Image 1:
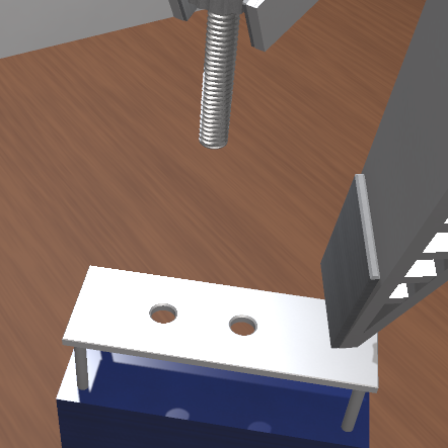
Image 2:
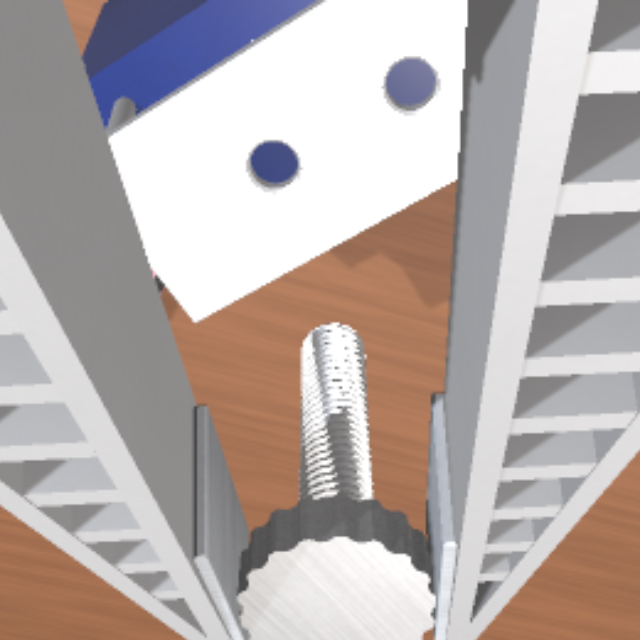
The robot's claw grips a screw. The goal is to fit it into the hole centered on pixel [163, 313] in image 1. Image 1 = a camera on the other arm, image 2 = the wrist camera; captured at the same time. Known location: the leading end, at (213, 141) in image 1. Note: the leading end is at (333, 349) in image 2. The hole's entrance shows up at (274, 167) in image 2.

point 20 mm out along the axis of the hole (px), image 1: (164, 277)
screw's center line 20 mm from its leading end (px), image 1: (217, 87)
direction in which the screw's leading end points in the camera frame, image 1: [-0.04, 0.69, 0.72]
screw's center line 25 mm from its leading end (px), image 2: (335, 447)
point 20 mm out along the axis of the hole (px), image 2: (271, 210)
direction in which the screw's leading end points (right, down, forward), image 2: [-0.05, -0.70, 0.71]
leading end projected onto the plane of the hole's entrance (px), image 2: (329, 127)
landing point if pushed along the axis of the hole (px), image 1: (198, 316)
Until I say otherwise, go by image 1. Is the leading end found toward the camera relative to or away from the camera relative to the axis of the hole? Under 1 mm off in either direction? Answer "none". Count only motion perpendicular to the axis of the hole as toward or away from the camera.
none
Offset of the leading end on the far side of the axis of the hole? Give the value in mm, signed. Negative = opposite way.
-0.5
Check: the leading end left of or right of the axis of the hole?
right
